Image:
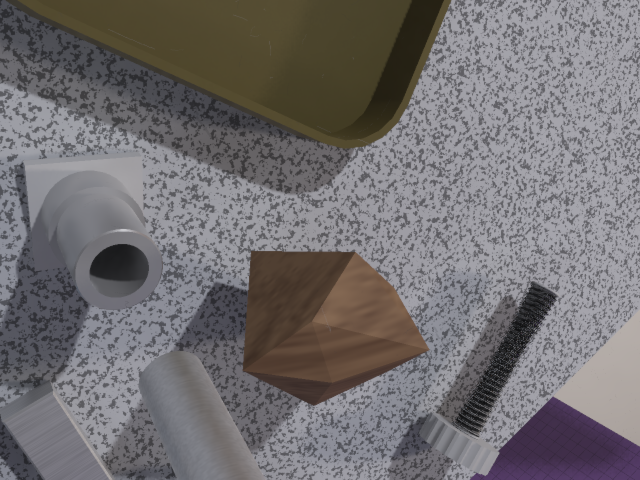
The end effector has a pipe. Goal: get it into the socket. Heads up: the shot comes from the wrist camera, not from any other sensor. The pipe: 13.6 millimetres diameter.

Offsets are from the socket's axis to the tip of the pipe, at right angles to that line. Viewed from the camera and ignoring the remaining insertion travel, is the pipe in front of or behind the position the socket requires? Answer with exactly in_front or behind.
behind
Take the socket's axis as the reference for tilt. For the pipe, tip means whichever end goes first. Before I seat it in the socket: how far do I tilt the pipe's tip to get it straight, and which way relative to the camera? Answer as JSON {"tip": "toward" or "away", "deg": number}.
{"tip": "away", "deg": 6}
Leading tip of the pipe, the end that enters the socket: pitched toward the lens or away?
Toward the lens
